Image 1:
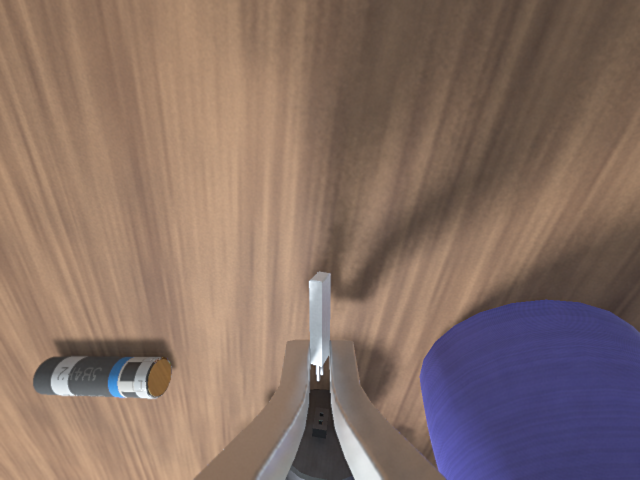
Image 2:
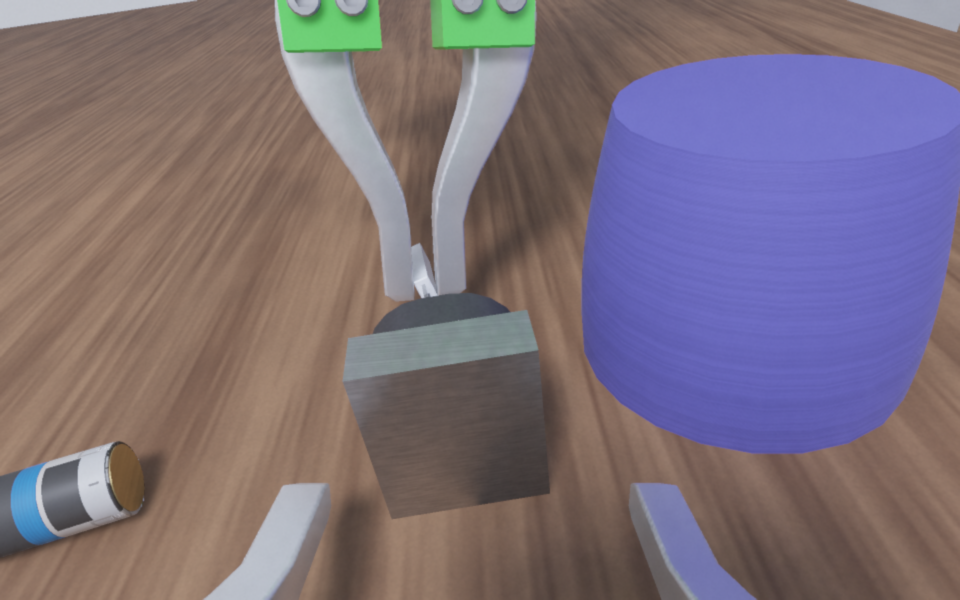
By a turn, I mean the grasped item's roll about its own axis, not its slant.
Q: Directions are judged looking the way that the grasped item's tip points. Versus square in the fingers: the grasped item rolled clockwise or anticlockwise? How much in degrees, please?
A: 22.4° clockwise
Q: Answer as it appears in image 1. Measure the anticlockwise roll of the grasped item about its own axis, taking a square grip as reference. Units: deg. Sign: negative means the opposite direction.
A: -22.4
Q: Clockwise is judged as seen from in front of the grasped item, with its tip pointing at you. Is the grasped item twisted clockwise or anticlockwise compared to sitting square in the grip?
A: anticlockwise
